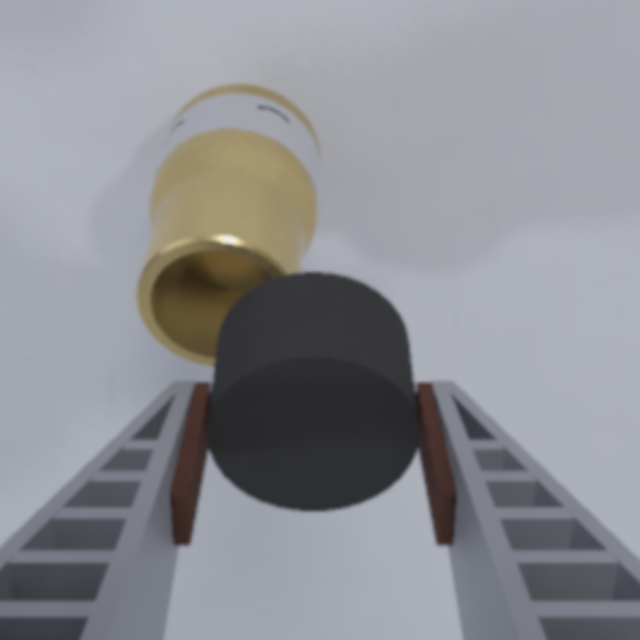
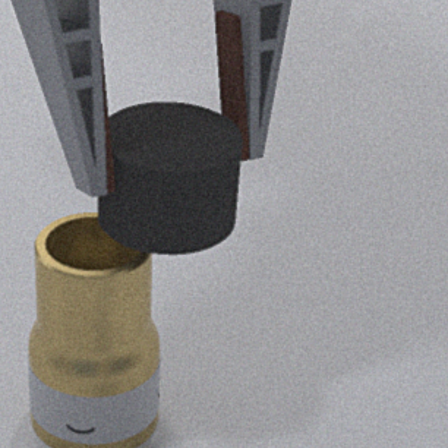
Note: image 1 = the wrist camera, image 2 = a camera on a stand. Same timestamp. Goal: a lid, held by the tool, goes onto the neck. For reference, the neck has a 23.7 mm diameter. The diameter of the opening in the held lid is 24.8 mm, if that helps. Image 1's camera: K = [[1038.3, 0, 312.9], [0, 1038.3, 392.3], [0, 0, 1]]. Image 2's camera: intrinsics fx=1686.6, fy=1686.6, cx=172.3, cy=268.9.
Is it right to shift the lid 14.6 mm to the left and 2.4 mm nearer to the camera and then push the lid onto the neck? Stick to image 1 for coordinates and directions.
No. Tilt the lid's tail end 2° to the left, pivoting on its leading end. Then make that move, and guide it straight on.

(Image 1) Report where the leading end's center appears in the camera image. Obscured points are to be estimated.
(313, 350)

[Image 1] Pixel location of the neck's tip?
(216, 306)

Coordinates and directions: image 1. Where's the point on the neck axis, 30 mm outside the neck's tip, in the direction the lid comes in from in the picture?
(191, 451)

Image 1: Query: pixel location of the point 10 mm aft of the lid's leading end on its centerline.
(313, 395)

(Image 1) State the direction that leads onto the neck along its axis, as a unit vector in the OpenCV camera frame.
[0.04, -0.66, 0.75]

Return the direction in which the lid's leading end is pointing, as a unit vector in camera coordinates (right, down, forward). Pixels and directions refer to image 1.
[0.00, -0.65, 0.76]

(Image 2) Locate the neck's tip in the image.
(93, 243)

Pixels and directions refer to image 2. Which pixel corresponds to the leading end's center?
(166, 217)

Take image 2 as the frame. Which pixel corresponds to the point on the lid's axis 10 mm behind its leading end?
(168, 174)

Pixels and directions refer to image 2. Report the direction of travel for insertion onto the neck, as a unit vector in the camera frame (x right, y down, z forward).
[-0.02, 0.82, 0.57]

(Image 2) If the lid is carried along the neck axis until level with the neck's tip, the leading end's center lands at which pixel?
(165, 235)

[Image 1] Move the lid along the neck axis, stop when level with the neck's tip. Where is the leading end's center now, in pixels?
(314, 331)

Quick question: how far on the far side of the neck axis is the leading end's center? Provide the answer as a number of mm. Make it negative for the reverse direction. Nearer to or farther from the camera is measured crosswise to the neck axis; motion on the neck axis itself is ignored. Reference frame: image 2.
2.8
